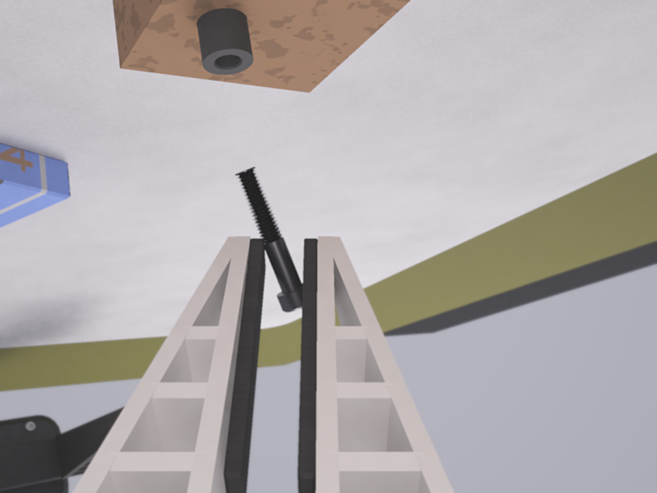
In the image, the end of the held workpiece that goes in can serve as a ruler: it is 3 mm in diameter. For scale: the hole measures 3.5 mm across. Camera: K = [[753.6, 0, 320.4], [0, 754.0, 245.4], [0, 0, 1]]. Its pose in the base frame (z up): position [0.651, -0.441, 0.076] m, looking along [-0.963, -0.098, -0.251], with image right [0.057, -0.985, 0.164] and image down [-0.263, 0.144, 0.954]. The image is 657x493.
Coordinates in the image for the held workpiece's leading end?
[244, 170]
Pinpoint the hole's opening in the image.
[228, 62]
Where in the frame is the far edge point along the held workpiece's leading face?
[243, 170]
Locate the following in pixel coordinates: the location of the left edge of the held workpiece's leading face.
[234, 174]
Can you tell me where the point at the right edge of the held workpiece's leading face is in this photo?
[255, 166]
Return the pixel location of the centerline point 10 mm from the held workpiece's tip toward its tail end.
[273, 241]
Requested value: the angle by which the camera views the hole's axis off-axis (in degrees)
61°
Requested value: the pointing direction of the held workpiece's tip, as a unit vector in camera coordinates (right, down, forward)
[-0.36, -0.92, -0.13]
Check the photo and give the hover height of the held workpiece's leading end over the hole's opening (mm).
15.7 mm
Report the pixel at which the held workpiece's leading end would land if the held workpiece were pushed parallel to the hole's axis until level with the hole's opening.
[228, 62]
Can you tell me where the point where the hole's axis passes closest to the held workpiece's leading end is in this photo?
[244, 170]
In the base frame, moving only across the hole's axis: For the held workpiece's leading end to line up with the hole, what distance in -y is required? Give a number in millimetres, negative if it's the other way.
-0.1
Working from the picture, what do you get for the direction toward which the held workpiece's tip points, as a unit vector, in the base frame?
[0.34, 0.24, -0.91]
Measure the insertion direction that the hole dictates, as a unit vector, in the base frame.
[0.00, 0.00, -1.00]
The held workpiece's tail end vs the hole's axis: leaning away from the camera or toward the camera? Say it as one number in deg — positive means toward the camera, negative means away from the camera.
-21
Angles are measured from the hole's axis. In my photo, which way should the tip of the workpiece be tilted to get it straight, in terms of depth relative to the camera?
Away from the camera
